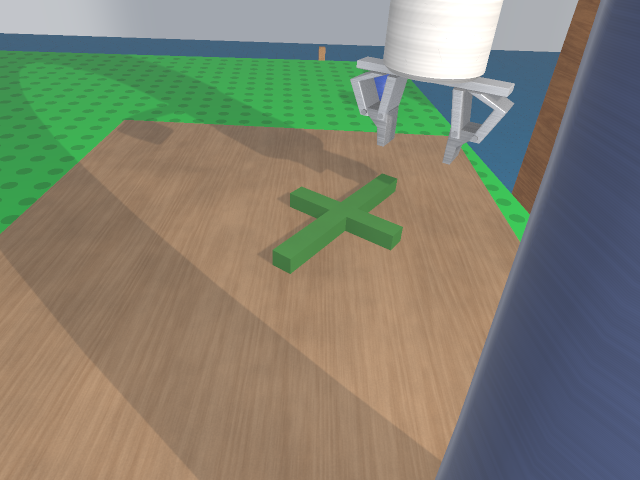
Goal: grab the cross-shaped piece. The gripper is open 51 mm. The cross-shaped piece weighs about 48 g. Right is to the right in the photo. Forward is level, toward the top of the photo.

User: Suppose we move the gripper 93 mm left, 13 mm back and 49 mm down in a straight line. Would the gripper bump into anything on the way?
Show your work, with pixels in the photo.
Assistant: Path of the gripper's tip: (417, 149) to (303, 204)
Height above the table: 54 mm to 5 mm
After 88 mm, a finger hits the cross-shaped piece at (341, 209).
Answer: Yes
